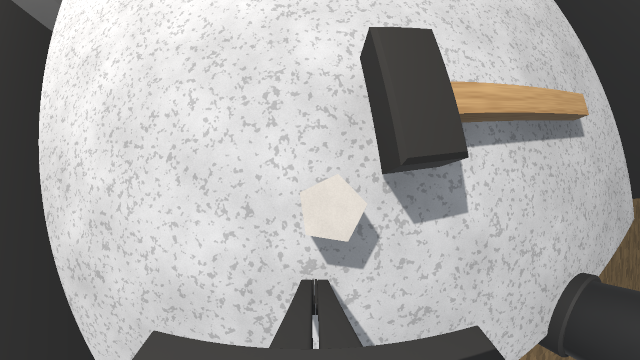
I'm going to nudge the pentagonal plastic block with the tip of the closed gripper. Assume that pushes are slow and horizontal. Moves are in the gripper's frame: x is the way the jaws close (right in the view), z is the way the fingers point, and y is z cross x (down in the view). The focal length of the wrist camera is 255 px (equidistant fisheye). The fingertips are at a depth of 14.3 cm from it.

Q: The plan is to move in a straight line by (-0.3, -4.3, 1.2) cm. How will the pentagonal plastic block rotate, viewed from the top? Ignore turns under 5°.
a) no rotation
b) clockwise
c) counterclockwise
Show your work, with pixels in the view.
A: The push goes from (314, 284) to (307, 209).
In the view, it goes mostly up.
The center of mass is at (330, 209).
The push's line passes left of the center of mass.
Pushing up, left of the center of mass, turns it clockwise.
Answer: b

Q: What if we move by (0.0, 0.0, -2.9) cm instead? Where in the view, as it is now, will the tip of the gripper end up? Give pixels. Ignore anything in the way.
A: (314, 314)
